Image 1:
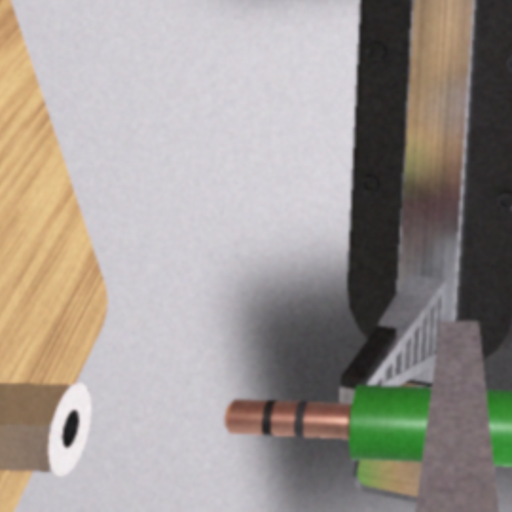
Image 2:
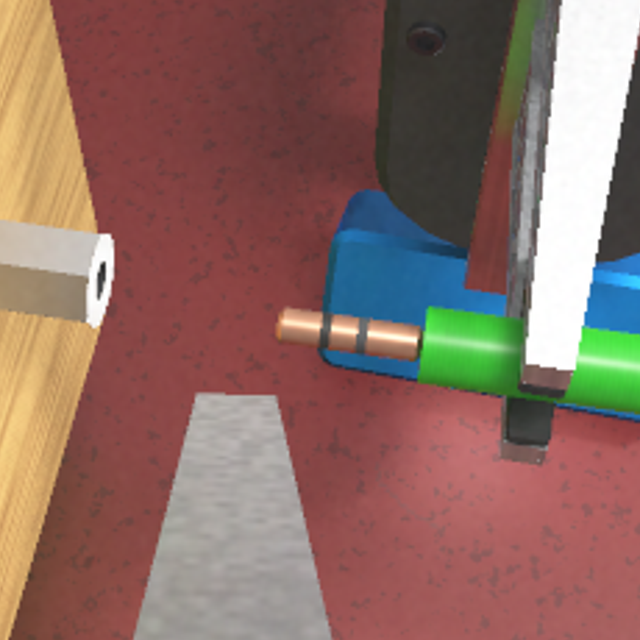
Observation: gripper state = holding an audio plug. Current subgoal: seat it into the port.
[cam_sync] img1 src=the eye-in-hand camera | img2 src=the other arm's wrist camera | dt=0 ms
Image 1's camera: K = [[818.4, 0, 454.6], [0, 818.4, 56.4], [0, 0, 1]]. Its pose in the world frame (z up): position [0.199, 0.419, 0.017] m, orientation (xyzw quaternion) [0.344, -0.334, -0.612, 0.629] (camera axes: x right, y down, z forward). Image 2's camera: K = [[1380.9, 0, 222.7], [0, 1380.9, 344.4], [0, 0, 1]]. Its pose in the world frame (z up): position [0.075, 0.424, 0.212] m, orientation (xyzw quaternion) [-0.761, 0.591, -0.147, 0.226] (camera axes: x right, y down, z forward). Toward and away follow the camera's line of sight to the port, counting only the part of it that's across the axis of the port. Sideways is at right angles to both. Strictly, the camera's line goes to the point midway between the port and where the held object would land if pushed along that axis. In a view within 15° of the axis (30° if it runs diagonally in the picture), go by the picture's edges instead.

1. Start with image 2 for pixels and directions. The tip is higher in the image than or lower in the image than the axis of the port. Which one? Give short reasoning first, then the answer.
Tip at (278, 324), port at (100, 280)
Gap along the axis ≈ 17.8 mm
Pushed straight in, it lands at (101, 297)
Its miss has a component of 17.1 px down in the image
Scale that way ≈ 10.17 px/mm
Offset = 17.1 / 10.17 = 1.7 mm
So: Lower
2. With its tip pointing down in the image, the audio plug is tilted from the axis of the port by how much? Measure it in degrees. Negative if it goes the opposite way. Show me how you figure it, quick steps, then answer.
Tip at (278, 324)
30 mm back along its center line: (592, 368)
If it were straight, that would be at (592, 372)
The difference has a component of 3.9 px up in the image
At about 10.62 px/mm, that's 3.9 / 10.62 = 0.4 mm
Its back end leans asin(0.4 / 30) = 1° that way, so its tip points down in the image
So: 1
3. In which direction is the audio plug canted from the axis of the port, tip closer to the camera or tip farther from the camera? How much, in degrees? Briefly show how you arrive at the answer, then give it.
If it were straight, the audio plug would be seen about 84° from end-on
It's seen about 85° from end-on
Its back end leans 85 - 84 = 1° farther from the camera, so its tip points closer to the camera
So: 1 deg closer
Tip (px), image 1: (228, 416)
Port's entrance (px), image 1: (70, 428)
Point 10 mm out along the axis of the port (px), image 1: (159, 431)
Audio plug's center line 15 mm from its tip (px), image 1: (364, 421)
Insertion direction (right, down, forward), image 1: [-1.00, -0.02, 0.03]
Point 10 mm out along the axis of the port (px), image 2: (200, 295)
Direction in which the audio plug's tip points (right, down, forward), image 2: [-0.98, -0.14, 0.13]
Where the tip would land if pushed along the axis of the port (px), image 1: (67, 411)
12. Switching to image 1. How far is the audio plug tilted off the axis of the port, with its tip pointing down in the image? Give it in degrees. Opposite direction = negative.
-1
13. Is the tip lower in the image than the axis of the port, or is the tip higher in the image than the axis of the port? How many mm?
1.7 mm higher
